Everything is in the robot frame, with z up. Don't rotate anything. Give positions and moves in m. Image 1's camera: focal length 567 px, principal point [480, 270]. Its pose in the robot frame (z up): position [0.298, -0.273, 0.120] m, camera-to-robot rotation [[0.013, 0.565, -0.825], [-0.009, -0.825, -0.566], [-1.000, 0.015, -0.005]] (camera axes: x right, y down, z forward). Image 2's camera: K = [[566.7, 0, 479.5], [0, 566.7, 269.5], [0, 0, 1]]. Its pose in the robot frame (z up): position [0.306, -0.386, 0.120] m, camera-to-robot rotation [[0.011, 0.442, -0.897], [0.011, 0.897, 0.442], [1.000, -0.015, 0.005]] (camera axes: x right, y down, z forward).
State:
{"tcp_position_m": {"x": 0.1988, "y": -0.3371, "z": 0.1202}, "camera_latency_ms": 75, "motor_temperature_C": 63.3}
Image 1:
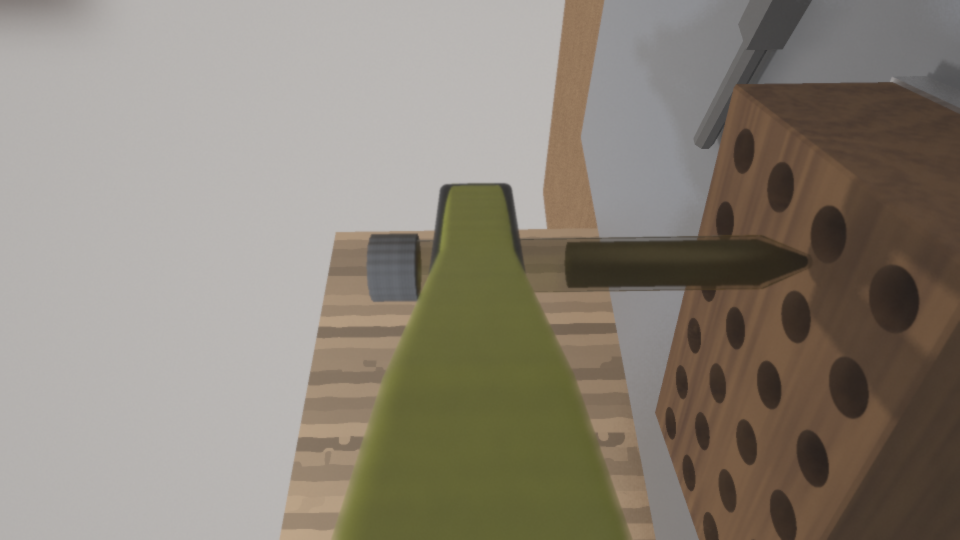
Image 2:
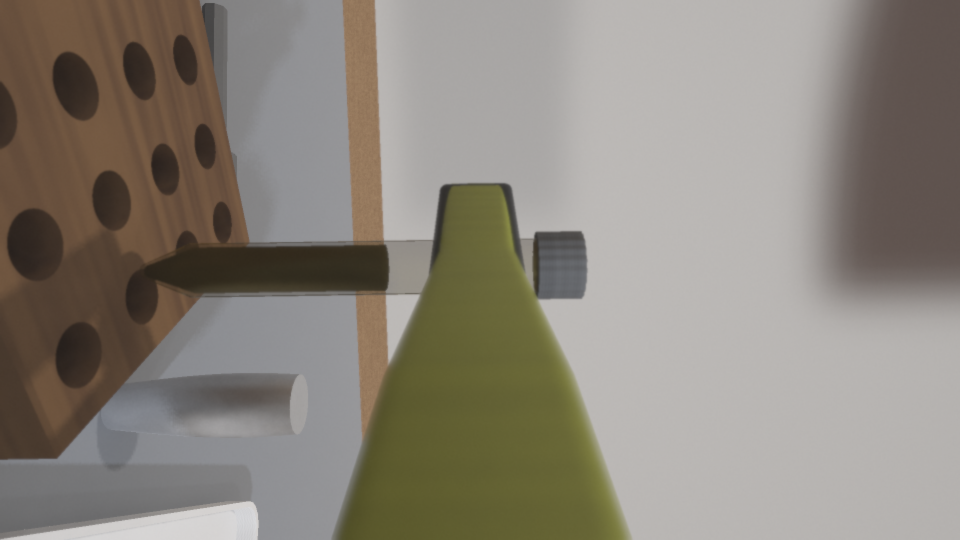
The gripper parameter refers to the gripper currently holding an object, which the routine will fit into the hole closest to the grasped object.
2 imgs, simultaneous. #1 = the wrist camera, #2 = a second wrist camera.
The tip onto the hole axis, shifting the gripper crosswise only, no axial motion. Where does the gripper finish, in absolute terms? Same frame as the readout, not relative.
{"x": 0.1984, "y": -0.3311, "z": 0.1202}
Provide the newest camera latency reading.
75 ms
